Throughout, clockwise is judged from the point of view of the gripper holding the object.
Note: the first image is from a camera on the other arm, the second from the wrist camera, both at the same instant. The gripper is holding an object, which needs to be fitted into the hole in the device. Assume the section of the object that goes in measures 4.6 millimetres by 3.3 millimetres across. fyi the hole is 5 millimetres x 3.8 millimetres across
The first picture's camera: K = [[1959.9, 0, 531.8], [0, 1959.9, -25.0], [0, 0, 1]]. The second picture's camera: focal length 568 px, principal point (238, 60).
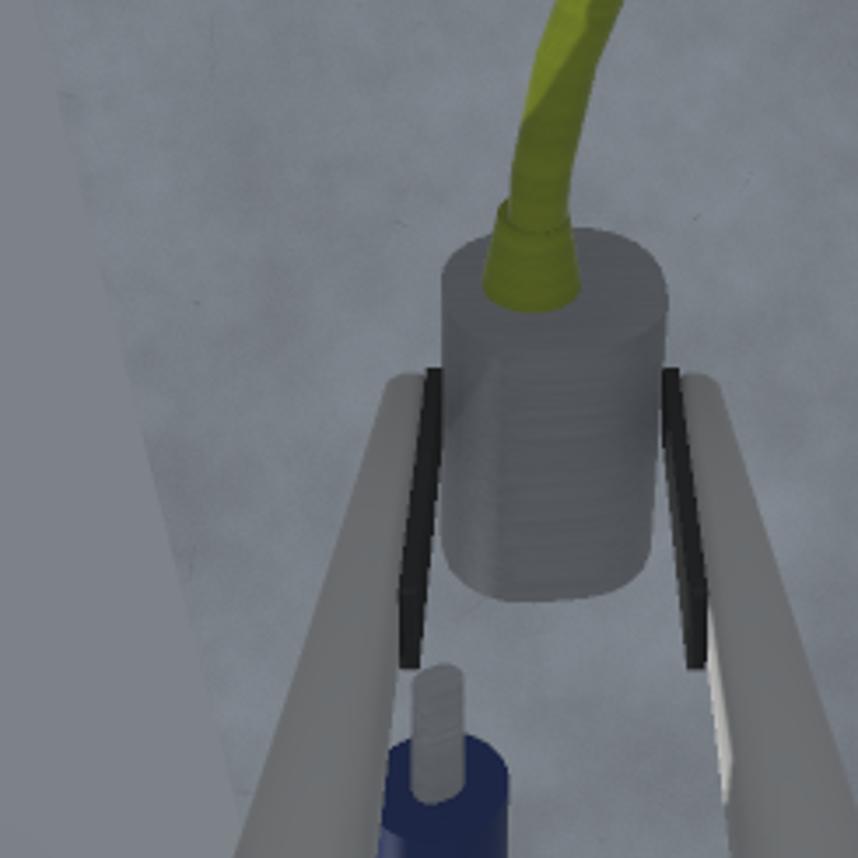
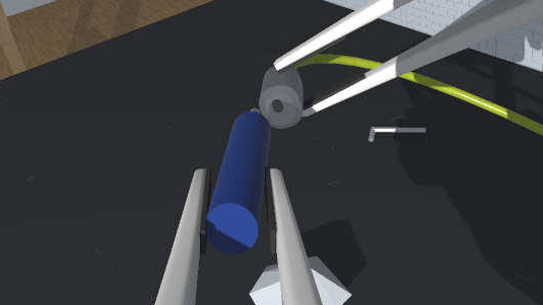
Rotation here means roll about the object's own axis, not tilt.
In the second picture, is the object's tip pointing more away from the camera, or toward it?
away
